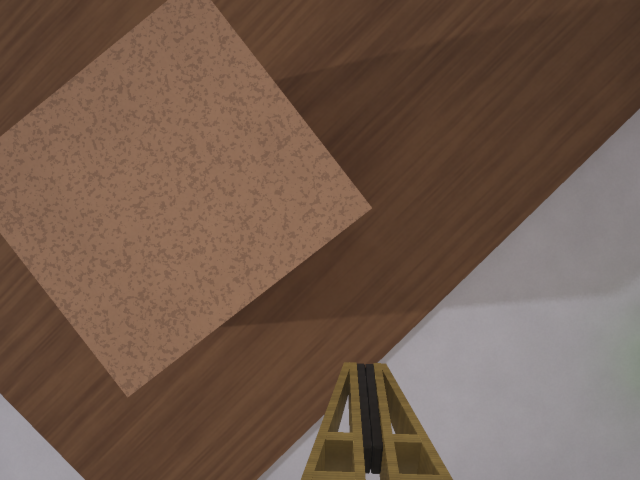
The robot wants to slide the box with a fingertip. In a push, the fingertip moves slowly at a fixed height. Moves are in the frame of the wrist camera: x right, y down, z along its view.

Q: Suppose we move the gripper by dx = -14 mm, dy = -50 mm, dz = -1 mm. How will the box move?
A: It slides, and turns counterclockwise by about 15° (seen from above).

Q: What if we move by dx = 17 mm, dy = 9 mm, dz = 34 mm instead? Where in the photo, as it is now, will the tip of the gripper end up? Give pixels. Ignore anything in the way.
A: (400, 369)

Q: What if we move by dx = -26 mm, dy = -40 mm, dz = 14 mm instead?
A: (277, 236)

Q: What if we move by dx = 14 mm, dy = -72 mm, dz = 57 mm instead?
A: (382, 162)

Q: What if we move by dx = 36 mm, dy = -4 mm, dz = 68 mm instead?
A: (428, 317)
